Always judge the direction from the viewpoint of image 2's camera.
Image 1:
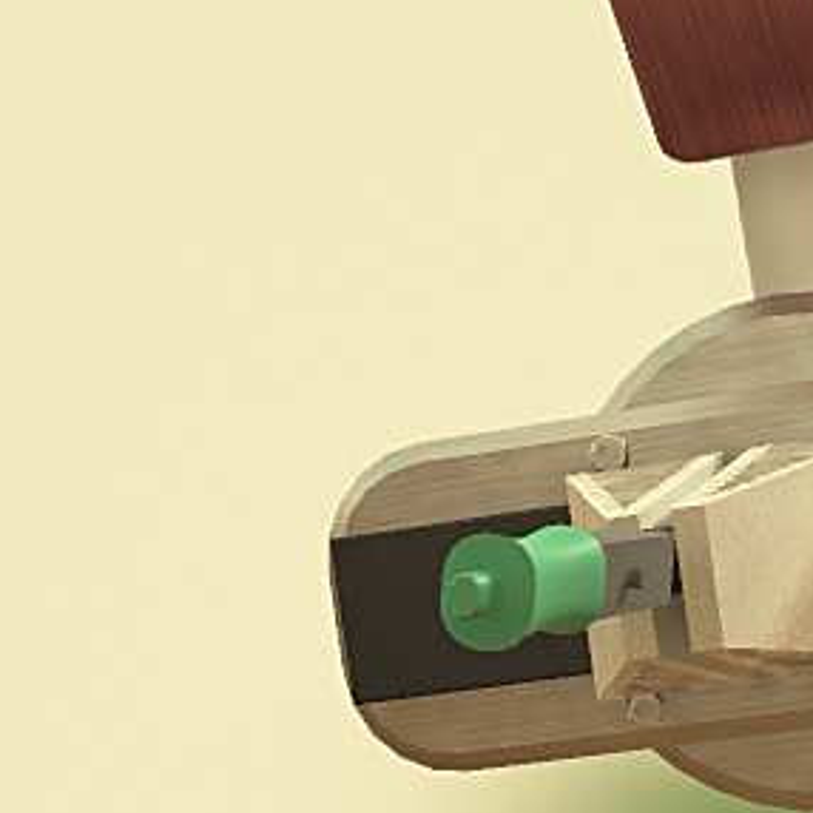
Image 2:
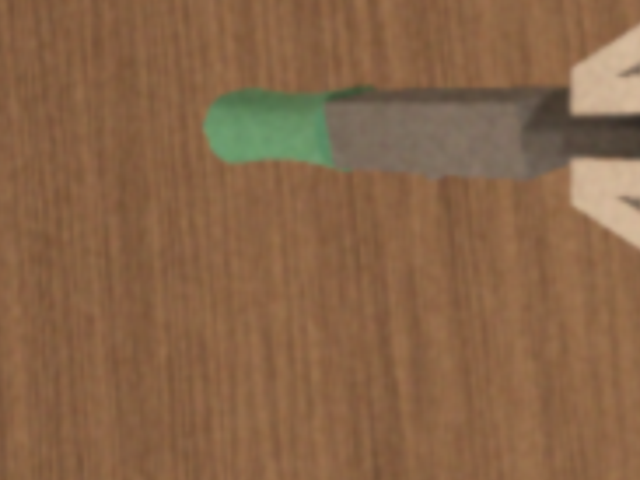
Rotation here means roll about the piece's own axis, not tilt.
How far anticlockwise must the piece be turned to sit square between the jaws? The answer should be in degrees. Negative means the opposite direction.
-13.5
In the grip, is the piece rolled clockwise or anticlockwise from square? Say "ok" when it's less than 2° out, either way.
Anticlockwise
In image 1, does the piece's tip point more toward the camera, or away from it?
Toward
